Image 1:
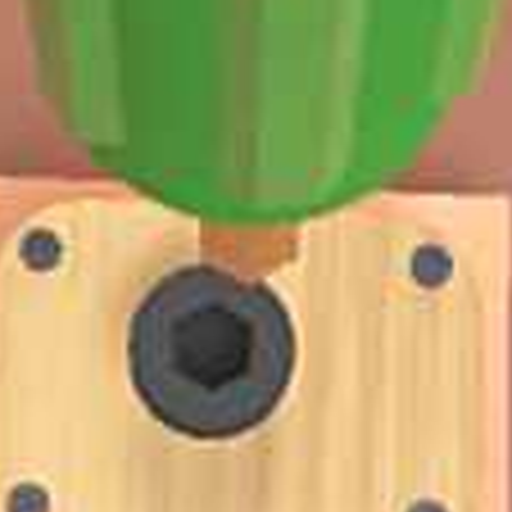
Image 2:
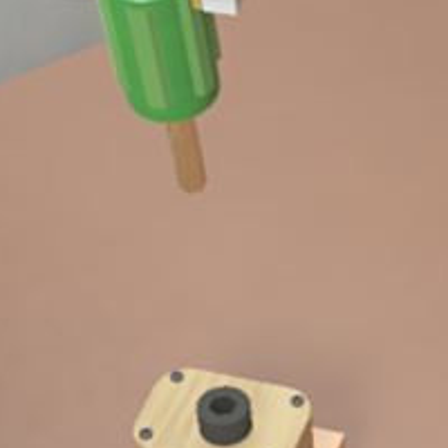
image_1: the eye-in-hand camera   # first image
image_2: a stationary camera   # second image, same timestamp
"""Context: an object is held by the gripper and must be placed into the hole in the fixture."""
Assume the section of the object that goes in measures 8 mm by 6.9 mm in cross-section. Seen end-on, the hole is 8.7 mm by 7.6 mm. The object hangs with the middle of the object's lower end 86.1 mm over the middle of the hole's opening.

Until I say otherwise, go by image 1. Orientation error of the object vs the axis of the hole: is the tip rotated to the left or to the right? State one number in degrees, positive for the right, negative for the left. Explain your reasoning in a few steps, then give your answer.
Tip at [248, 232]
30 mm back along its center line: [251, 79]
If it were straight, that would be at [264, 167]
The difference has a component of 11.0 px to the left
At about 16.42 px/mm, that's 11.0 / 16.42 = 0.7 mm
Its back end leans asin(0.7 / 30) = 1° that way, so its tip points to the right
Final answer: 1
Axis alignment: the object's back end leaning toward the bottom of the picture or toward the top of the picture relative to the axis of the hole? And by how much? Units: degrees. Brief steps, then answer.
Tip at [248, 232]
30 mm back along its center line: [251, 79]
If it were straight, that would be at [264, 167]
The difference has a component of 89.5 px toward the top of the picture
At about 16.28 px/mm, that's 89.5 / 16.28 = 5.5 mm
Its back end leans asin(5.5 / 30) = 11° that way, so its tip points toward the bottom of the picture
Final answer: Up, 11 deg
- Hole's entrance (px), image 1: [212, 347]
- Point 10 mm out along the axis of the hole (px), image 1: [214, 337]
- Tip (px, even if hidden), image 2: [193, 184]
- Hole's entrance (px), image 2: [223, 404]
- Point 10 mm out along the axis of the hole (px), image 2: [220, 381]
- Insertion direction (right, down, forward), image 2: [0.05, 0.73, 0.68]
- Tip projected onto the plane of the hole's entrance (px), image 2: [220, 404]
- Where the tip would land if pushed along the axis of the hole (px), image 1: [220, 347]
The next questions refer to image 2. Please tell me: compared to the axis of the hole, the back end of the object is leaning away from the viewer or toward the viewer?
Toward
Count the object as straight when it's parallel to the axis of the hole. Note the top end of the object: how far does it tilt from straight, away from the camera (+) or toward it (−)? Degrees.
-10°
